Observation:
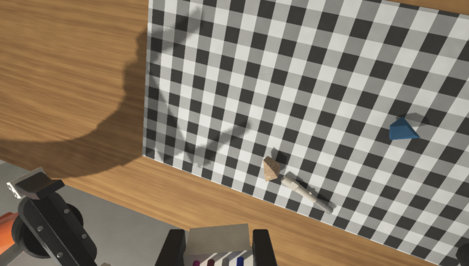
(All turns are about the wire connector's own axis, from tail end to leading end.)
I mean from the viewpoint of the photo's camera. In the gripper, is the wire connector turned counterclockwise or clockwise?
Counterclockwise

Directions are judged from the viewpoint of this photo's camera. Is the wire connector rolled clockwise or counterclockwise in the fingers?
Counterclockwise
